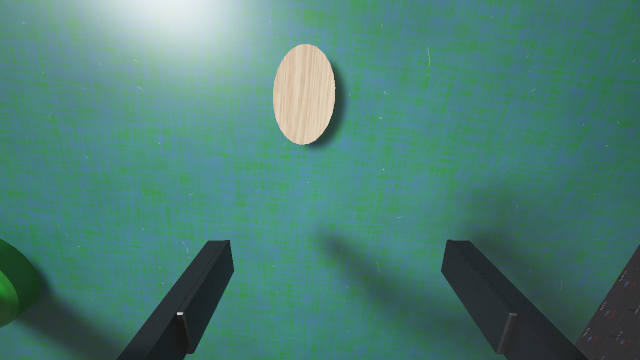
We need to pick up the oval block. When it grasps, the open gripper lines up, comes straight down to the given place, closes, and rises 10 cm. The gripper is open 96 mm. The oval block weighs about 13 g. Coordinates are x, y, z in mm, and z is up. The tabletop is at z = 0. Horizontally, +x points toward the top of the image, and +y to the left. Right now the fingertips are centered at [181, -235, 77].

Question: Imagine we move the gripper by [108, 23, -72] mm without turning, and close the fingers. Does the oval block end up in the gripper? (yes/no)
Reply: no

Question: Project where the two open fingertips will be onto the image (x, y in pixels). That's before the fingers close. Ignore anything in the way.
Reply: [214, 23] and [377, 22]

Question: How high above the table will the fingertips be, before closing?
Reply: 5 mm

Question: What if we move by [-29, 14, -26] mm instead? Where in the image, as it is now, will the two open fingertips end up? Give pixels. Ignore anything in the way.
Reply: [230, 268] and [391, 268]

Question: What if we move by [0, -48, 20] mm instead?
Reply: [340, 289] and [597, 289]
